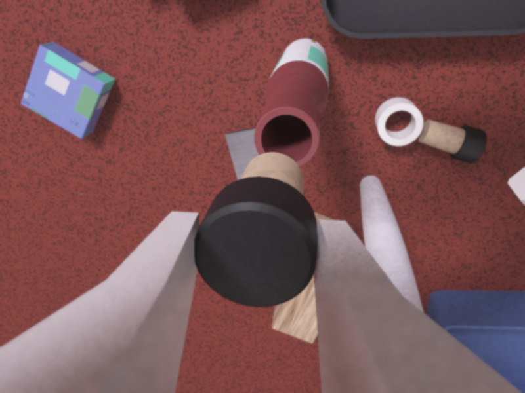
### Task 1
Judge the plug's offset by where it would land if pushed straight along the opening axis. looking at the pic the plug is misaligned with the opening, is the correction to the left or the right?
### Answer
to the right
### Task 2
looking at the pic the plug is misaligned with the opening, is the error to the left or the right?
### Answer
to the left
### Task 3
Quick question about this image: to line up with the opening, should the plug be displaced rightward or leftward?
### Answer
It should be displaced rightward.
